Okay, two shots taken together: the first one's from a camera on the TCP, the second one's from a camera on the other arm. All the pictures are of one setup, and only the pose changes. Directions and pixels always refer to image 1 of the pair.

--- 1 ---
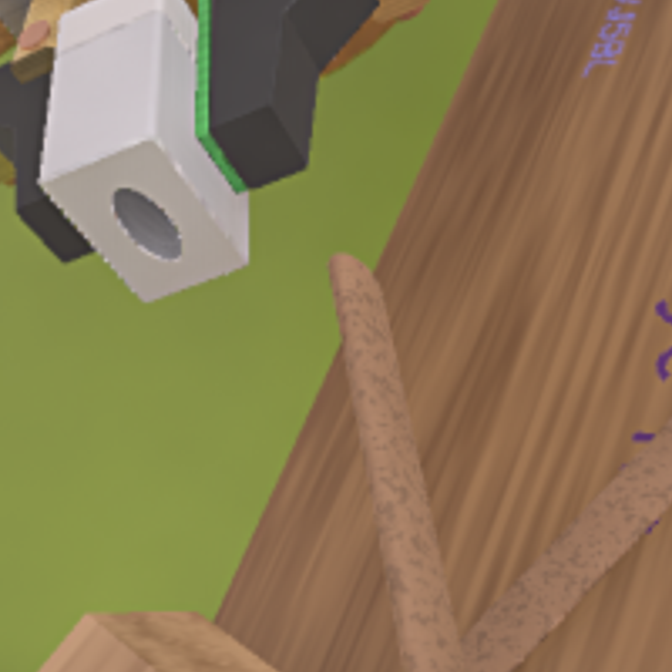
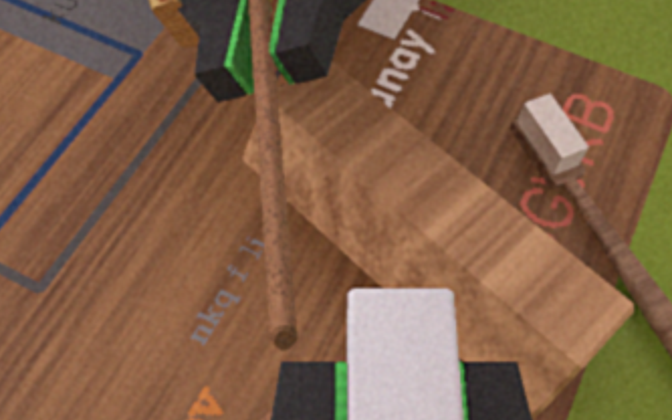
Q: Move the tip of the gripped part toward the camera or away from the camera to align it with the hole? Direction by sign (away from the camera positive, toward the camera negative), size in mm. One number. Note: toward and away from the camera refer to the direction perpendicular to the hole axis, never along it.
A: -4.9
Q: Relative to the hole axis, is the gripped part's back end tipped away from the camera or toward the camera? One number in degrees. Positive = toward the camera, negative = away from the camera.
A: +3
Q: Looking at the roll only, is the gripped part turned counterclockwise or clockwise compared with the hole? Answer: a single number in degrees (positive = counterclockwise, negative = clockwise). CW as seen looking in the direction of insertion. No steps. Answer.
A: +2
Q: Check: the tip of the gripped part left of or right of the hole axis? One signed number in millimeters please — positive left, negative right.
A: -22.5
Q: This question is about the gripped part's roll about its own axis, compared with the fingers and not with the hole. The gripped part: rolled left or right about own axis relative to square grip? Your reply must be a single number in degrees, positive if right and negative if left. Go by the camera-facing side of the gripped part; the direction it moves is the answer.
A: -27
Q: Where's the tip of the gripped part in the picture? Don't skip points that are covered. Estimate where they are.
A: [355, 280]

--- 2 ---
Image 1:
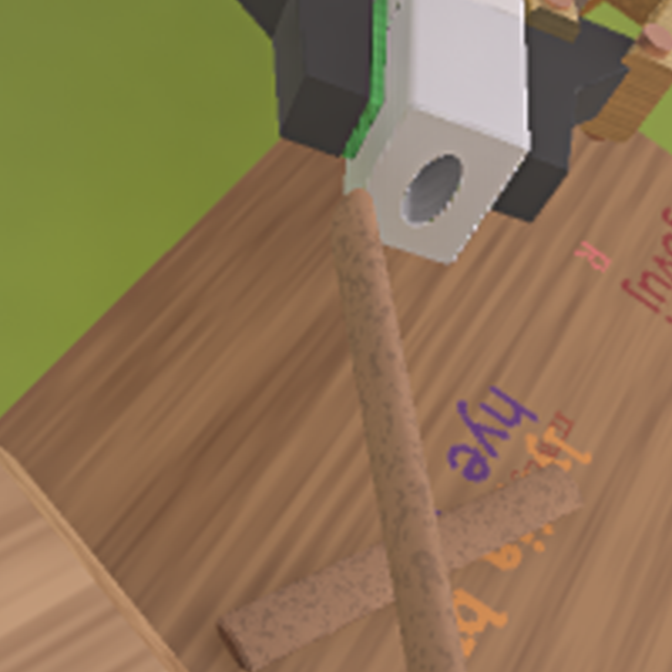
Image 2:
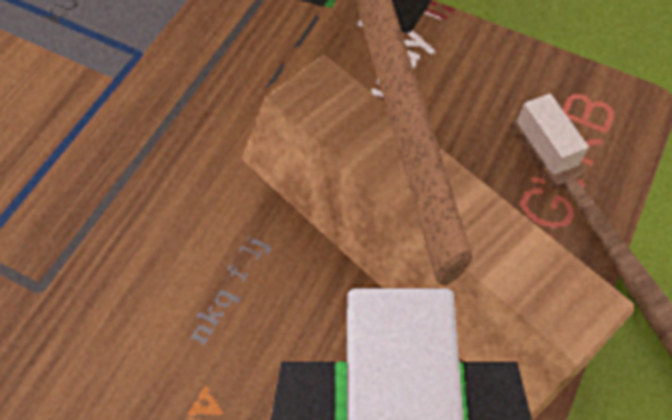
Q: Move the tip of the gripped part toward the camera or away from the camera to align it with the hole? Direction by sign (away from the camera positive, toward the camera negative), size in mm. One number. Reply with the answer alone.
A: +3.2
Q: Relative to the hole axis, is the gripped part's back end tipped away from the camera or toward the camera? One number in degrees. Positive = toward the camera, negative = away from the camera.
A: -3
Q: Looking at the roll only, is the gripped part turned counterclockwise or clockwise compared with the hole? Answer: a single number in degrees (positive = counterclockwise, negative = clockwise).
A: +13
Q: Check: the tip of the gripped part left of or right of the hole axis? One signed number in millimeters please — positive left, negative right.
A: +8.6
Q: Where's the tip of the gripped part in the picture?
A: [351, 219]

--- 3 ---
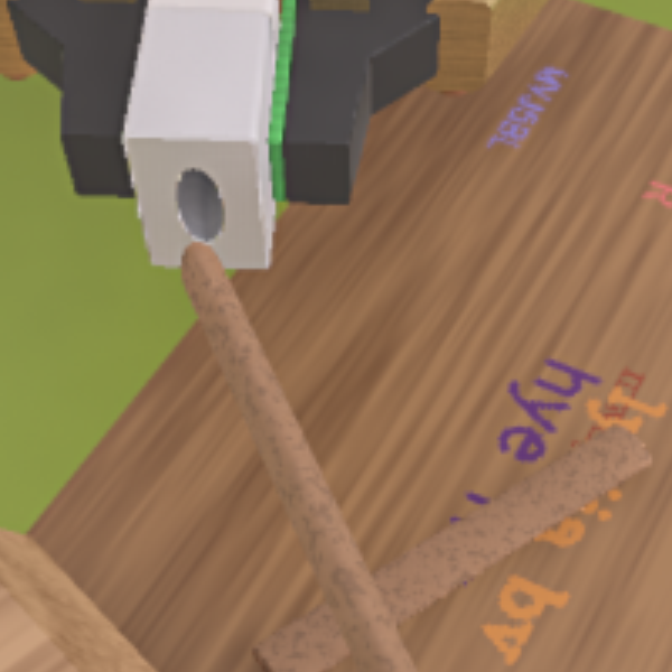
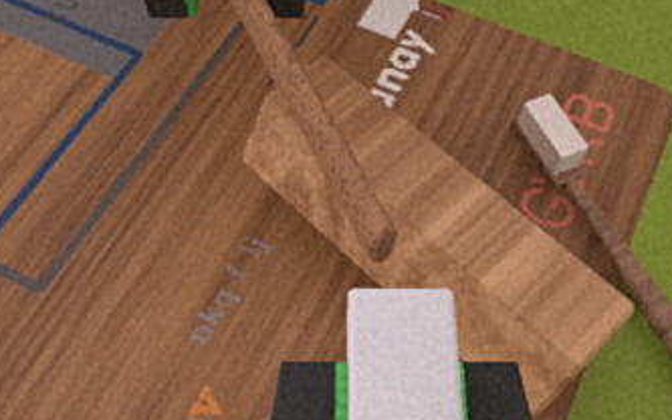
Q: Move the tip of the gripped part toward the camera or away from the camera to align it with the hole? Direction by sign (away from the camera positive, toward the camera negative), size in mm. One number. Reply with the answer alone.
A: +1.8
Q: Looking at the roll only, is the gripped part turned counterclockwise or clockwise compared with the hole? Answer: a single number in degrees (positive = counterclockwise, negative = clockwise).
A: +5
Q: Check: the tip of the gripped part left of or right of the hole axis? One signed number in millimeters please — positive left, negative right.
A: -1.0
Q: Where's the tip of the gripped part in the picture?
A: [201, 271]

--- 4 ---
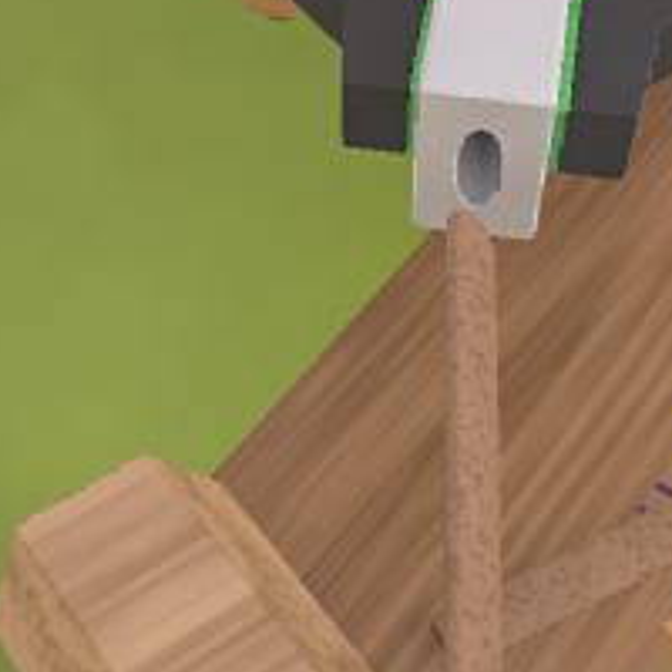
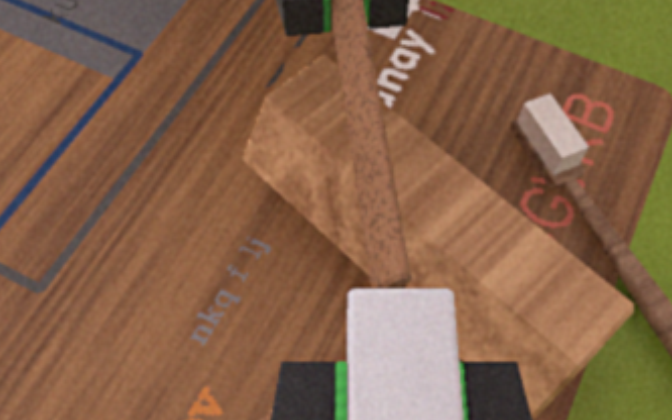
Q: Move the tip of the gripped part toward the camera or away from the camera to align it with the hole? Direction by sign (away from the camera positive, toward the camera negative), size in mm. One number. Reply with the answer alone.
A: -3.8
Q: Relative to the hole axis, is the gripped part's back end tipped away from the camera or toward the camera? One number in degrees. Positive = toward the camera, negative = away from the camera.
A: +2
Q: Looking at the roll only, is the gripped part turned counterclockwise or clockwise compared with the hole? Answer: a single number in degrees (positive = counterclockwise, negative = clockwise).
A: +21
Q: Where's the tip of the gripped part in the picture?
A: [471, 239]
